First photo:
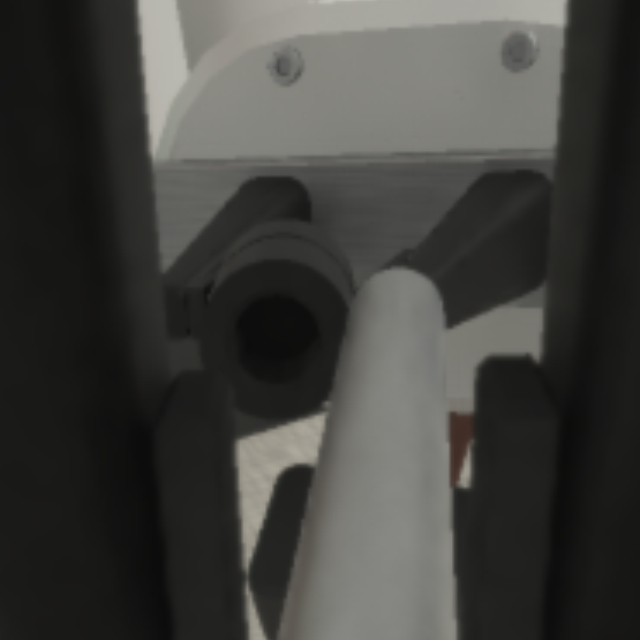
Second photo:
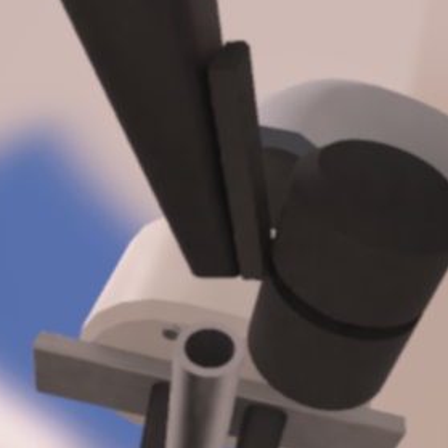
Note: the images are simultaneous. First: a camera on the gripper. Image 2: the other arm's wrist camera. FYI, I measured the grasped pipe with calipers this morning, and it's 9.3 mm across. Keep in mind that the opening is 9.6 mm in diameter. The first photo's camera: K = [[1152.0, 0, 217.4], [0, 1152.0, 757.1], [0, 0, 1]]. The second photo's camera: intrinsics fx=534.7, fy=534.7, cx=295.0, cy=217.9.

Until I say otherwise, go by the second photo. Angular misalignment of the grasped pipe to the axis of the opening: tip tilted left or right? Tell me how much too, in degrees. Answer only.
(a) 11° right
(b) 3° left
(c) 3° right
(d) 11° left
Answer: b

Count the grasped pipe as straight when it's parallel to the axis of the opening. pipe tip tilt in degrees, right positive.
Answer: -3

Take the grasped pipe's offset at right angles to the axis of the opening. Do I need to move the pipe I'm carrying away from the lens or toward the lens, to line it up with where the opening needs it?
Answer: I need to move it toward the lens.

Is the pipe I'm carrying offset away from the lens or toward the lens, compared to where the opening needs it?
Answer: It's offset away from the lens.

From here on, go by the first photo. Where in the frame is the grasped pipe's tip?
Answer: [395, 318]

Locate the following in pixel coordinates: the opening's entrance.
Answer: [275, 342]

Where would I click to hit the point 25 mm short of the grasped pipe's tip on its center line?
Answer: [388, 399]

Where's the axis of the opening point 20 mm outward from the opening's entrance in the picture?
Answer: [264, 400]

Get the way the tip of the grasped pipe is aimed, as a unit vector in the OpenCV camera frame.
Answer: [0.15, -0.57, 0.81]

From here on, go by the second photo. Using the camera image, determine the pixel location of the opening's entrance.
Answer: [318, 345]

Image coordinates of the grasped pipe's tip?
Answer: [209, 347]

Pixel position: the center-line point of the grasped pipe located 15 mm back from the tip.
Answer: [200, 413]

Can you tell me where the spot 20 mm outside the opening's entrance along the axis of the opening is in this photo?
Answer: [280, 438]

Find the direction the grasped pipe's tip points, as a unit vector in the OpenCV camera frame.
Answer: [0.19, -0.79, -0.58]

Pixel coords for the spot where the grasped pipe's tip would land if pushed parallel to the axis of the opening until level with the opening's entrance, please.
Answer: [222, 293]

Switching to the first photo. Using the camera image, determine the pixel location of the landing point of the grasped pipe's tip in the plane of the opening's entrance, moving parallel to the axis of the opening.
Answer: [392, 292]
